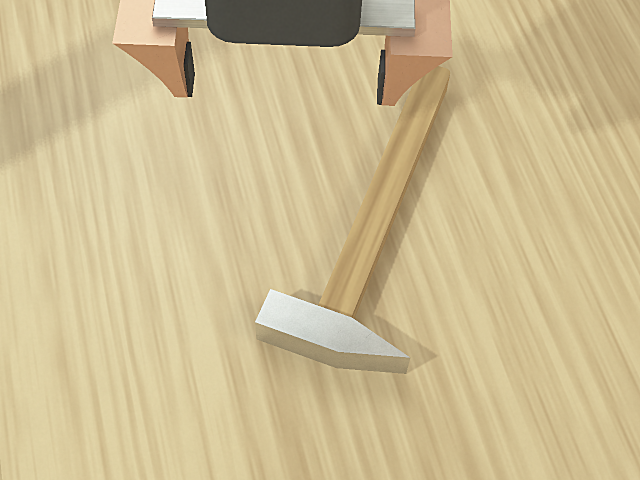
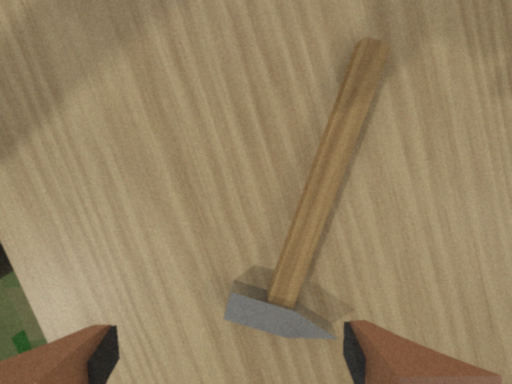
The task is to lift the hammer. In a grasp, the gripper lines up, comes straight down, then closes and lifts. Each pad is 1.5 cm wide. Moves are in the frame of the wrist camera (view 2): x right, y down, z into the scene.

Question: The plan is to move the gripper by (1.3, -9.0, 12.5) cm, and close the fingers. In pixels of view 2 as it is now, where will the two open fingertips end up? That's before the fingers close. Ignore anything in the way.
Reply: (199, 149) and (322, 147)

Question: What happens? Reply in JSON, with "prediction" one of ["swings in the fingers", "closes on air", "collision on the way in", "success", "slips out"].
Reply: {"prediction": "collision on the way in"}

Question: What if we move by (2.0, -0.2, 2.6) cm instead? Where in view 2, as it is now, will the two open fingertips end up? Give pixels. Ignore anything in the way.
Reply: (181, 315) and (373, 312)

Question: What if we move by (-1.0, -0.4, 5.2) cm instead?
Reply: (134, 295) and (301, 292)

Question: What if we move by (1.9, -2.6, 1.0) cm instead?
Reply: (172, 271) and (383, 267)

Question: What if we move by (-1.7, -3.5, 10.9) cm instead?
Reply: (150, 227) and (281, 225)
